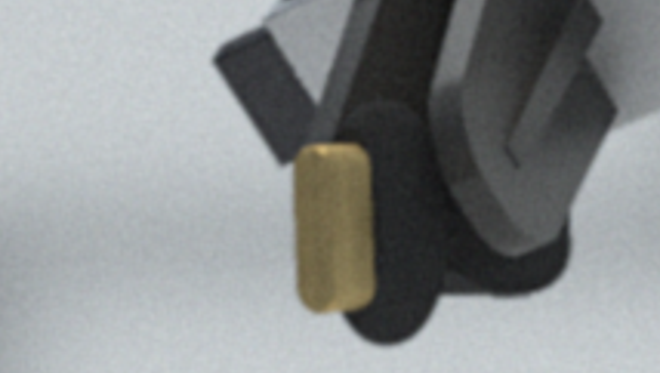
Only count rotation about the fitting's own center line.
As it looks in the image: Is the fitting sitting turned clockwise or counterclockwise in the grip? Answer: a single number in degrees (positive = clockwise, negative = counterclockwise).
19

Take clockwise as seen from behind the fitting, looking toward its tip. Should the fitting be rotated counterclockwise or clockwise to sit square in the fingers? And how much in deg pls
clockwise, 19 degrees

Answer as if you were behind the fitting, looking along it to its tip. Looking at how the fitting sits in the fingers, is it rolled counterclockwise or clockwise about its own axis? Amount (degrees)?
counterclockwise, 19 degrees

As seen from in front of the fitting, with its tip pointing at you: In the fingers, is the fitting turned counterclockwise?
no
